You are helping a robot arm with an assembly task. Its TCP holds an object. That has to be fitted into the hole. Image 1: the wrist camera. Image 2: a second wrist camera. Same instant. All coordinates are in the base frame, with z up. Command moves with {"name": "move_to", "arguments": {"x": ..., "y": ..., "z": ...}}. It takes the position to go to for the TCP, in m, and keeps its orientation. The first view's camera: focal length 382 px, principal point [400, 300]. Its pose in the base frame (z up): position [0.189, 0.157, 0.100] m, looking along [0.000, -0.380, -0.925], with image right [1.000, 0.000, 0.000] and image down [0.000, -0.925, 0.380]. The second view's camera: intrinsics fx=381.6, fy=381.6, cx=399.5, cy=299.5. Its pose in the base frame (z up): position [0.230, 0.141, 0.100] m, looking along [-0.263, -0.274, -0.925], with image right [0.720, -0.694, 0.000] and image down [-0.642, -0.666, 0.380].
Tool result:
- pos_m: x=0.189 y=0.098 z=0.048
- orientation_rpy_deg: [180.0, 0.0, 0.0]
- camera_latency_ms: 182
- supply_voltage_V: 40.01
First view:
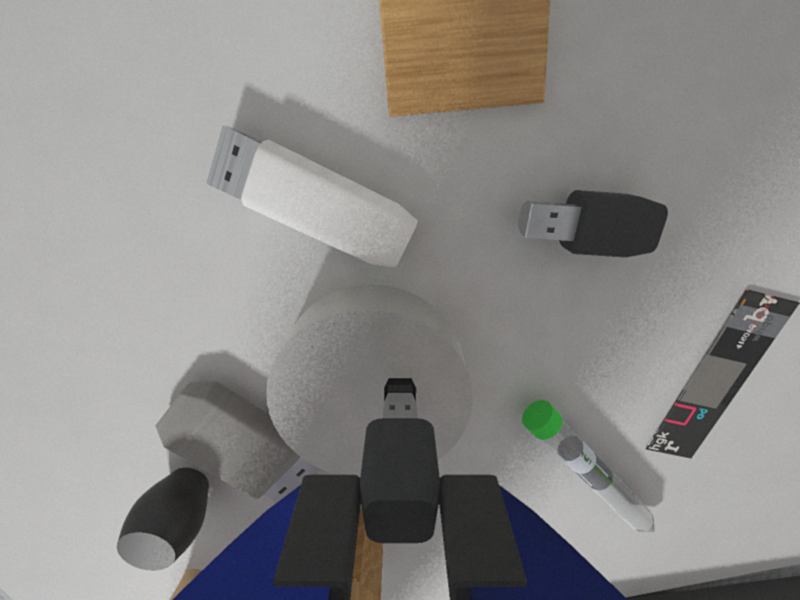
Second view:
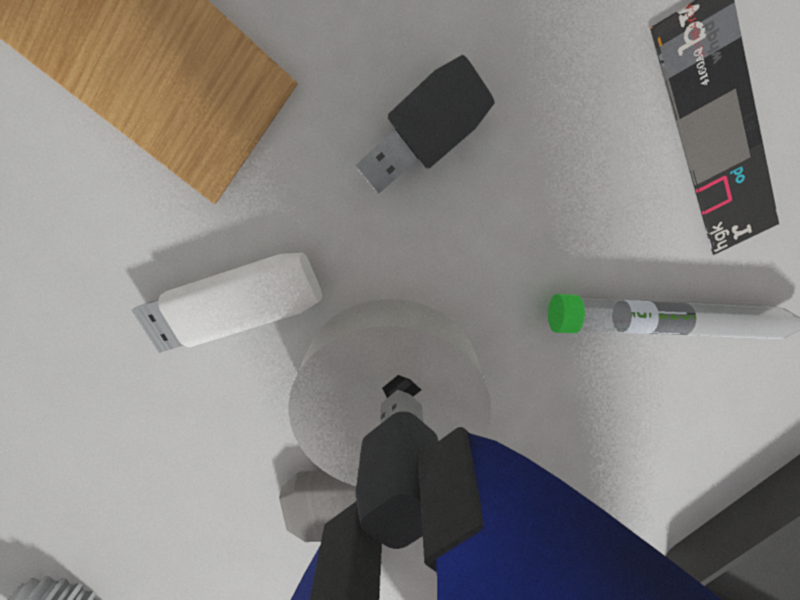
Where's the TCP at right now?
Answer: x=0.189 y=0.098 z=0.048

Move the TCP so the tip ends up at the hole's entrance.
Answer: {"name": "move_to", "arguments": {"x": 0.189, "y": 0.098, "z": 0.042}}

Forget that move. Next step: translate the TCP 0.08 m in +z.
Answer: {"name": "move_to", "arguments": {"x": 0.189, "y": 0.098, "z": 0.128}}

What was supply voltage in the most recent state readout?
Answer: 40.01 V
